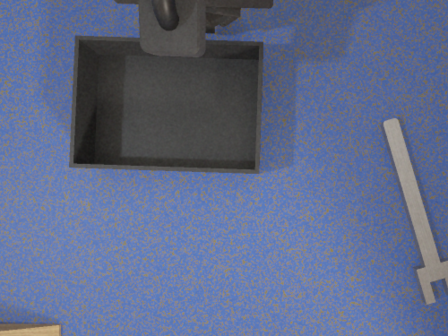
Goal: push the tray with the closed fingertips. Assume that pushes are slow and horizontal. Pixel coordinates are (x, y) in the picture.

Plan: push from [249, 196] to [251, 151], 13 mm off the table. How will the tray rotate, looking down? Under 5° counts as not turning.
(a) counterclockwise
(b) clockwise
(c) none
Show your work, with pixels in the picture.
In the picture, it goes mostly up.
The center of mass is at [174, 110].
The push's line passes right of the center of mass.
Pushing up, right of the center of mass, turns it counterclockwise.
Answer: a
